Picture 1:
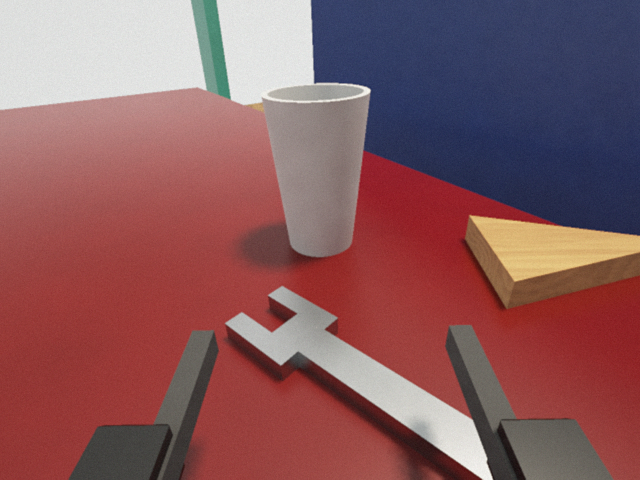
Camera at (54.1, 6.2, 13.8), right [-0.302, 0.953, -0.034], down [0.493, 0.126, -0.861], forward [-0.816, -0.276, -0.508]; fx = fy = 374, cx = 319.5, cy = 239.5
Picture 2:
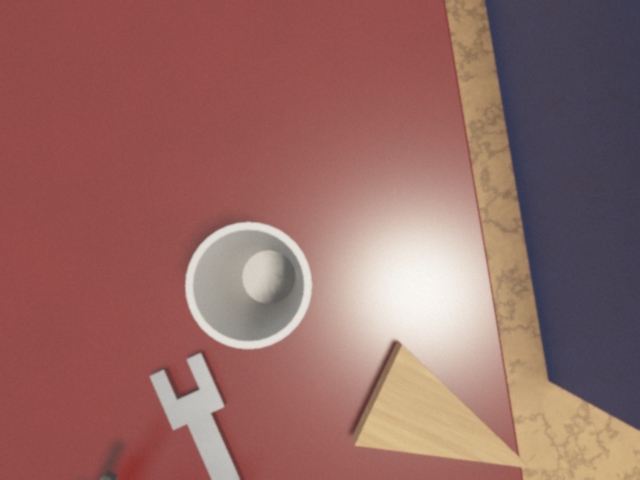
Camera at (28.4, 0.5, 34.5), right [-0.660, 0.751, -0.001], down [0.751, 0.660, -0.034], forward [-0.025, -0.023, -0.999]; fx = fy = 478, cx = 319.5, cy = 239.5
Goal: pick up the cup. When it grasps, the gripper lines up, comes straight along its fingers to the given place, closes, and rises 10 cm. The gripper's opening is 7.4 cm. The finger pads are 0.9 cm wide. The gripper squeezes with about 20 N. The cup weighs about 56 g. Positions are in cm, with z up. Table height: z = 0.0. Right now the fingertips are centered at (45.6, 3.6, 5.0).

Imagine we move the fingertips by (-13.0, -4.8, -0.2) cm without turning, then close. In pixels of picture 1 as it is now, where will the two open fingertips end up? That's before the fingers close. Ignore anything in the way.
(259, 184) and (373, 180)

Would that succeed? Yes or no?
Yes
